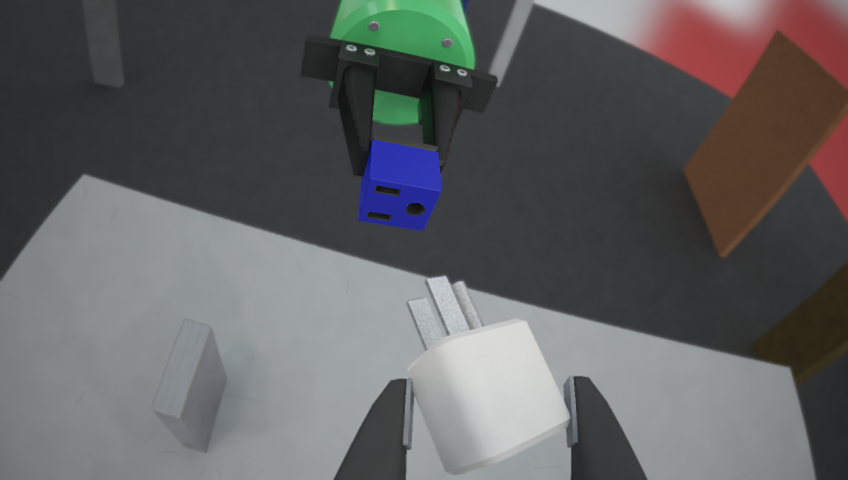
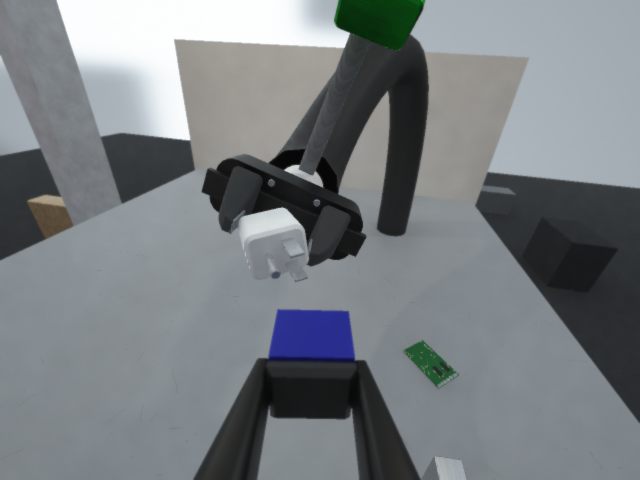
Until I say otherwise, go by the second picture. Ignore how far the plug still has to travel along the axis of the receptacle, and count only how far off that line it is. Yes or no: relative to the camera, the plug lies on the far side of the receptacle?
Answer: No
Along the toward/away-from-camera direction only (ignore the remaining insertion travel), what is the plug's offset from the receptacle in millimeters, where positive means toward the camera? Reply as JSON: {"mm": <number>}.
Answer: {"mm": 3.0}
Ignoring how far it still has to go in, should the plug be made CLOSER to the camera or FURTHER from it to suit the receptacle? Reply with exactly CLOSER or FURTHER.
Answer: FURTHER
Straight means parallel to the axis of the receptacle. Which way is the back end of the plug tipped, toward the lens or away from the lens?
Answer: Away from the lens
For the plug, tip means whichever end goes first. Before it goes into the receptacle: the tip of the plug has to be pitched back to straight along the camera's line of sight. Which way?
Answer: Away from the lens
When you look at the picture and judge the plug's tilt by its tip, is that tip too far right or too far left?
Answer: The tip is too far right.
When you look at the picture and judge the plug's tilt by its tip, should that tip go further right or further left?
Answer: The tip should go further left.
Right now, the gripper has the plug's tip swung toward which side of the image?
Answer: Right
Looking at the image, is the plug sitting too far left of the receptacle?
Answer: Yes
